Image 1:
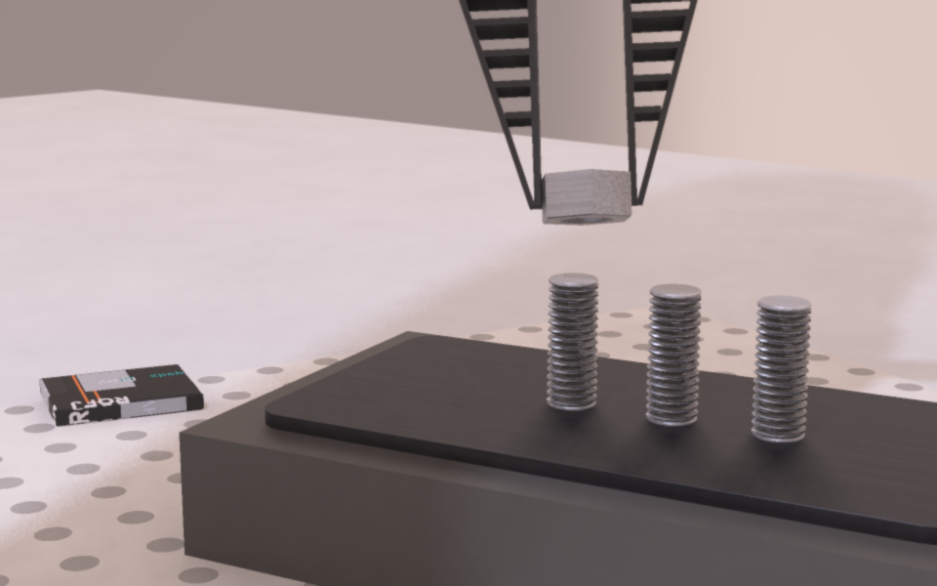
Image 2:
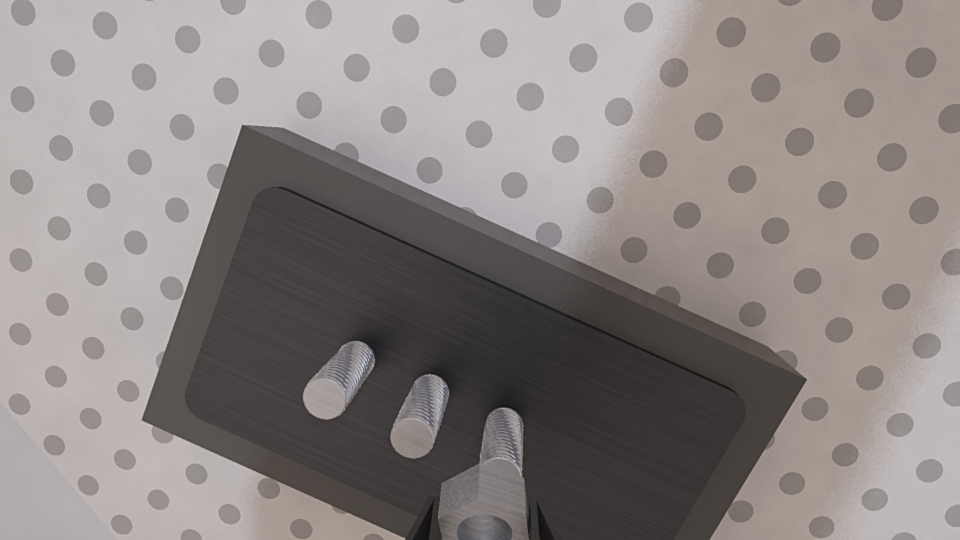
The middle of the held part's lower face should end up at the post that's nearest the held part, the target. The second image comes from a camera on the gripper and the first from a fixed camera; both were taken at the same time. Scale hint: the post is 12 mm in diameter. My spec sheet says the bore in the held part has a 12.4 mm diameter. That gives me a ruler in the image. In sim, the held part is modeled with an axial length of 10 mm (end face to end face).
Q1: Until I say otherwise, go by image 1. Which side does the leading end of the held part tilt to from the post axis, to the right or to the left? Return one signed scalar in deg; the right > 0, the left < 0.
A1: 3
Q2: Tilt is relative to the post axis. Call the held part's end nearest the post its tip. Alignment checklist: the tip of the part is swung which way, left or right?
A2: right
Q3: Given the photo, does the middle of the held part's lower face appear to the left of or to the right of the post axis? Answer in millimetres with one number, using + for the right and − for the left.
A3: 2.7
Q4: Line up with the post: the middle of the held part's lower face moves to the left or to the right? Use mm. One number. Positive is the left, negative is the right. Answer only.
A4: 2.7
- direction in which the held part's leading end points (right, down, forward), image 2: [0.03, -0.47, 0.88]
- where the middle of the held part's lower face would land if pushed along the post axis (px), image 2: (489, 464)
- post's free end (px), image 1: (573, 277)
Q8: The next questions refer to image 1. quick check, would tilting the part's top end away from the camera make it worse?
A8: yes
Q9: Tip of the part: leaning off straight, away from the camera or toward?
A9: Toward
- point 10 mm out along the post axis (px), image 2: (497, 500)
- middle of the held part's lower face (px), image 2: (485, 496)
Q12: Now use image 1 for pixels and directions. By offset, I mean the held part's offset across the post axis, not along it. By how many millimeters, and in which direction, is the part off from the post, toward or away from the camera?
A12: 3.6 mm toward the camera
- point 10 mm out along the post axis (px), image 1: (574, 235)
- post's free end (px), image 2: (499, 478)
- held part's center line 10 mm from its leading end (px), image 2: (484, 532)
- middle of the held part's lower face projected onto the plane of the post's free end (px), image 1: (585, 281)
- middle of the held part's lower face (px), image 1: (586, 220)
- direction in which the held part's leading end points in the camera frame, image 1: [0.03, 1.00, -0.06]
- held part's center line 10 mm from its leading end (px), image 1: (585, 176)
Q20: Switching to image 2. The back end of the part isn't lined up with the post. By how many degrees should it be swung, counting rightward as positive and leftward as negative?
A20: -4°
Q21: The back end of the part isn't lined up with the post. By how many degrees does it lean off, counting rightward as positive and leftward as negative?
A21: +4°
